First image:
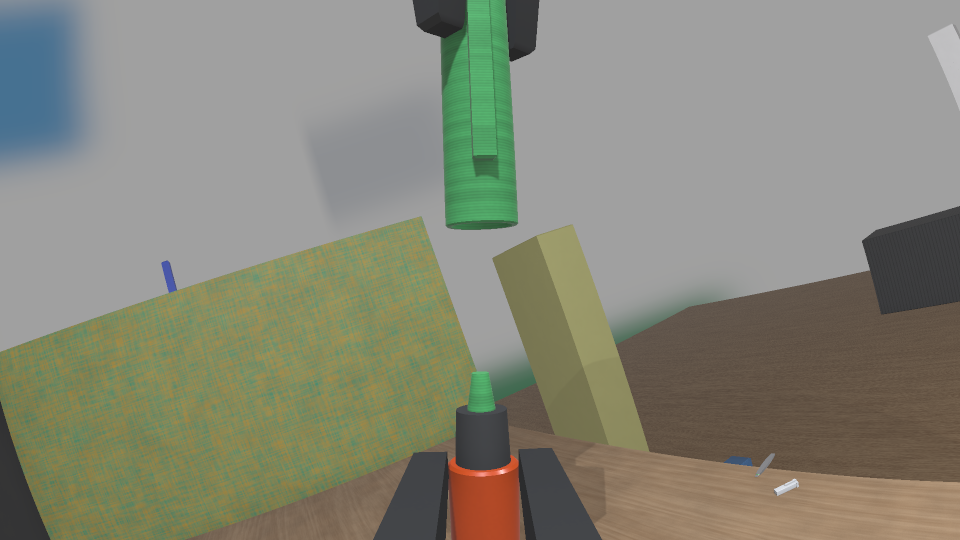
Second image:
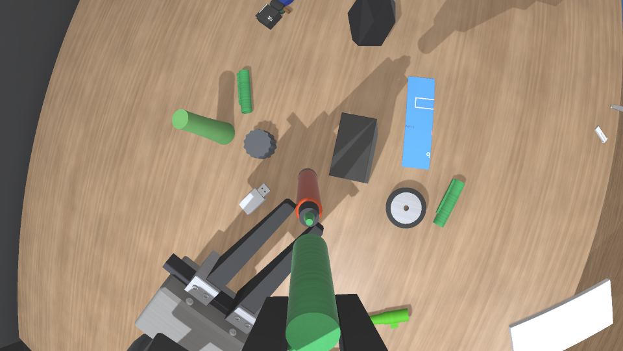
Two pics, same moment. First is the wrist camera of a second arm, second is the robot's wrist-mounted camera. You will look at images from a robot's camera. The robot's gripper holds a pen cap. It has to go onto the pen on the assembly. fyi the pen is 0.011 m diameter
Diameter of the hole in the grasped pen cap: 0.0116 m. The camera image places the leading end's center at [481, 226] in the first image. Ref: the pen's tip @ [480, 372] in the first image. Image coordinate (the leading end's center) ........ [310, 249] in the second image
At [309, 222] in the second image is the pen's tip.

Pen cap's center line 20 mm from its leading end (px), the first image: [477, 124]
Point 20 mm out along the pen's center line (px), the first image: [476, 269]
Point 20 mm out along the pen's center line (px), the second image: [309, 237]
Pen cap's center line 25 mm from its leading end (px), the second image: [311, 279]
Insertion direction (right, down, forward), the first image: [0.04, 1.00, -0.02]
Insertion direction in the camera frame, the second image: [0.00, -0.19, 0.98]
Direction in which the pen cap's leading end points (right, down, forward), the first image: [0.04, 1.00, -0.02]
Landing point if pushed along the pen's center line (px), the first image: [487, 373]
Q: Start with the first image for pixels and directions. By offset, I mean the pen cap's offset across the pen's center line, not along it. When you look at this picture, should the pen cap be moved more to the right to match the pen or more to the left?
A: left
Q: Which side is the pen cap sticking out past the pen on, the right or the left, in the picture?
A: right
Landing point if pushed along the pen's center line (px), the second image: [309, 226]
